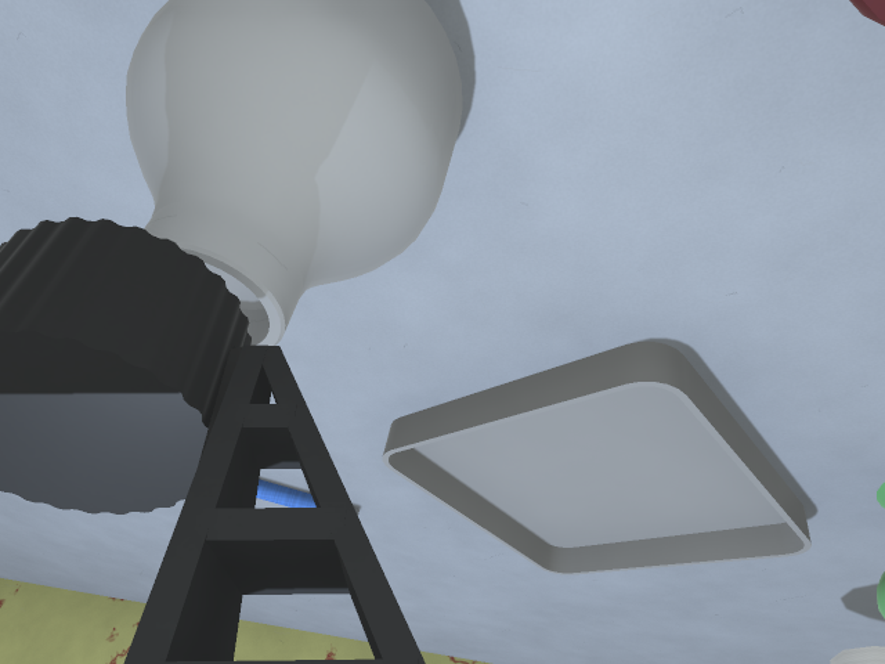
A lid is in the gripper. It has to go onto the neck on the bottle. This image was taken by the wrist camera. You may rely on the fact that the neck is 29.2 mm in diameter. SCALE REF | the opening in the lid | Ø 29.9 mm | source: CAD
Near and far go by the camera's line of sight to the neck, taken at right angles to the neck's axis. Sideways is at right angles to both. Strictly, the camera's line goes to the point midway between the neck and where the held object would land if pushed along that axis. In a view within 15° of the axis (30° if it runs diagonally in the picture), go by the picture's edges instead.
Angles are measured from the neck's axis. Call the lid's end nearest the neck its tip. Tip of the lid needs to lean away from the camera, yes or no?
No
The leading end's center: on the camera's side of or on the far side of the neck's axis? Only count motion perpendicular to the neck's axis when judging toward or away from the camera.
Camera's side
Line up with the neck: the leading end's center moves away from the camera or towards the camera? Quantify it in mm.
Away, 10.8 mm
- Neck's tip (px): [202, 306]
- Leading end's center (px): [126, 322]
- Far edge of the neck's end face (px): [180, 340]
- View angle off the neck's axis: 57 degrees
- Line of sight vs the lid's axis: 48 degrees
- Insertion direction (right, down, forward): [0.18, -0.77, 0.61]
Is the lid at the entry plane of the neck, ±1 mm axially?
No
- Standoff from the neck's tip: 15.6 mm
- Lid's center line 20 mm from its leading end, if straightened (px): [46, 445]
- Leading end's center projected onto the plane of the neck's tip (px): [174, 248]
